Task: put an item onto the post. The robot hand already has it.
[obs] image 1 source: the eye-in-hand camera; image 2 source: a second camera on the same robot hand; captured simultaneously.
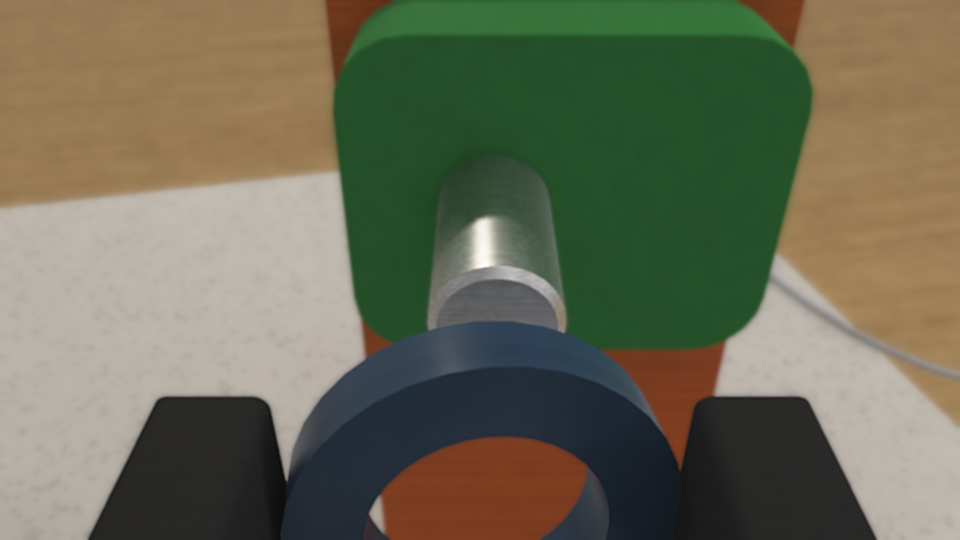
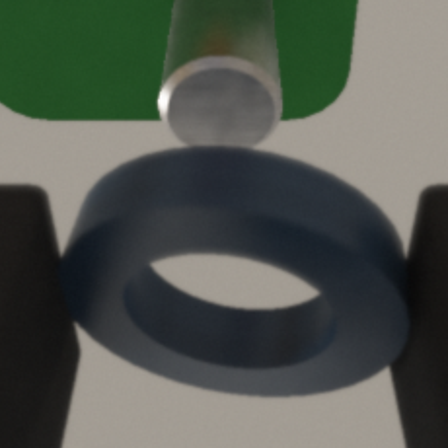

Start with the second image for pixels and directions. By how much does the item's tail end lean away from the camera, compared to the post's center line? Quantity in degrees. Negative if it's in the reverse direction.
+7
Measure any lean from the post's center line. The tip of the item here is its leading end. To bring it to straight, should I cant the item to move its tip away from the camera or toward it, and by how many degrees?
Tip away from the camera, 7°
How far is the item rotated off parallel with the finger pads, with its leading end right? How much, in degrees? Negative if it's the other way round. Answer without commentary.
+8
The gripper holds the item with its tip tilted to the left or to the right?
The tip is tilted to the right.
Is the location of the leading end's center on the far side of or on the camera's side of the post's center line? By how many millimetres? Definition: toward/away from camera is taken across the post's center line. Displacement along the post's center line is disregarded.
Far side, 1 mm
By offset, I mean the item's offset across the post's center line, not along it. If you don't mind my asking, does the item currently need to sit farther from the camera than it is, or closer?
closer
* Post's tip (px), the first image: (497, 328)
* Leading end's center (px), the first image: (477, 479)
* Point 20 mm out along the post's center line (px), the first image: (500, 456)
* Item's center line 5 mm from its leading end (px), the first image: (485, 518)
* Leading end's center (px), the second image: (238, 255)
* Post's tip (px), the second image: (220, 113)
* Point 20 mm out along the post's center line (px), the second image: (217, 224)
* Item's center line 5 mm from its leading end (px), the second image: (231, 298)
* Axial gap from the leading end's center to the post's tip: 24 mm
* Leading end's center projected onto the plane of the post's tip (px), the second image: (237, 118)
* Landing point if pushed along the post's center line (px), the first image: (478, 322)
